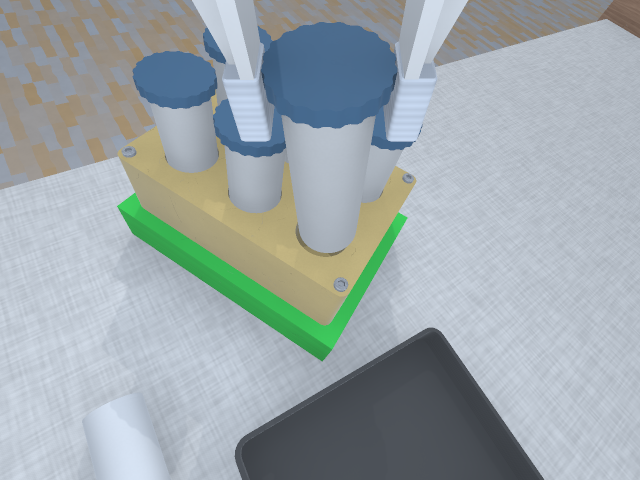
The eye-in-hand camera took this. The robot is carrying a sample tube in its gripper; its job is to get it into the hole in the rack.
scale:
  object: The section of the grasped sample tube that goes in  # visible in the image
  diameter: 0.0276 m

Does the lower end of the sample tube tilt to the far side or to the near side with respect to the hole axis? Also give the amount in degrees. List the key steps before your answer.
If it were straight, the sample tube would be seen about 36° from end-on
It's seen about 29° from end-on
Its back end leans 36 - 29 = 7° to the near side, so its lower end points to the far side
Answer: 7 degrees to the far side
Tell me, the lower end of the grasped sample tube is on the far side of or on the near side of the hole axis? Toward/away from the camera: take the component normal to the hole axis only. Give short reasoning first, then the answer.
Lower end at [327, 227], hole at [323, 232]
Gap along the axis ≈ 11.9 mm
Pushed straight in, it lands at [323, 240]
Its miss has a component of 7.7 px to the near side
Scale that way ≈ 1.61 px/mm
Offset = 7.7 / 1.61 = 4.8 mm
Answer: near side
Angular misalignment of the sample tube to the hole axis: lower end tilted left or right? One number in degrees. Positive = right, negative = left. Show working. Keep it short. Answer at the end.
Lower end at [327, 227]
50 mm back along its center line: [328, 158]
If it were straight, that would be at [353, 150]
The difference has a component of 21.8 px left
At about 2.84 px/mm, that's 21.8 / 2.84 = 7.7 mm
Its back end leans asin(7.7 / 50) = 9° that way, so its lower end points right
Answer: 9
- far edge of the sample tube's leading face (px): [334, 206]
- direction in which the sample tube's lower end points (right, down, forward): [0.02, 0.45, 0.89]
